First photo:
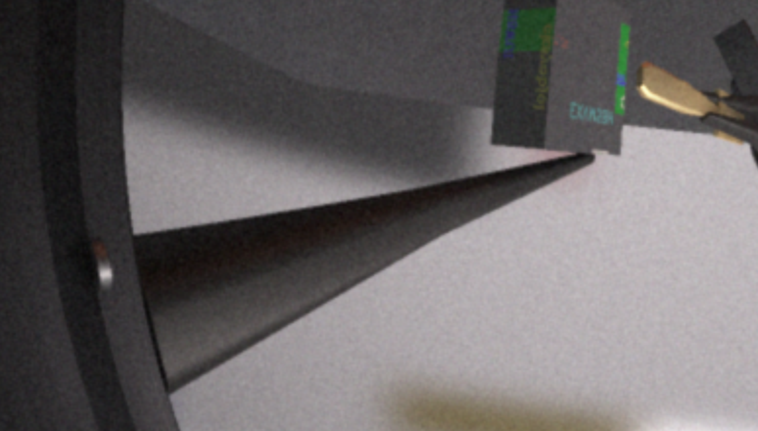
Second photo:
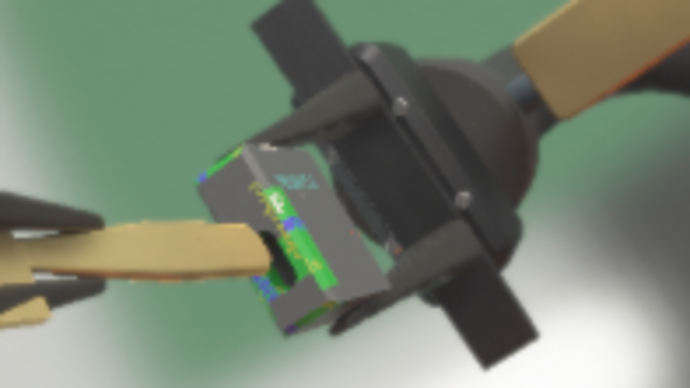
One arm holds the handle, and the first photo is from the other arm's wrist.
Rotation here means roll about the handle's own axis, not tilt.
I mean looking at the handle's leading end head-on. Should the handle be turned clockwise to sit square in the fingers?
No
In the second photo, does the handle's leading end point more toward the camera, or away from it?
Away
